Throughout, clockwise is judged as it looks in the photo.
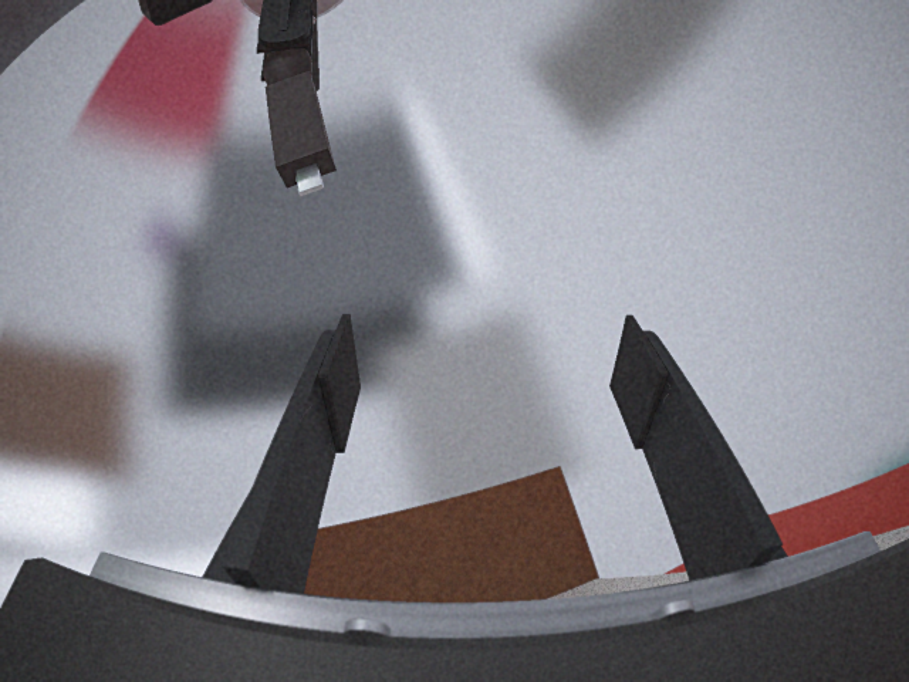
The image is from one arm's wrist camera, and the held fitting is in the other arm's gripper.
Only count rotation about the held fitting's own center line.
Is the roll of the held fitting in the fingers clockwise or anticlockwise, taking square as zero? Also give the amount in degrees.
Anticlockwise, 11°
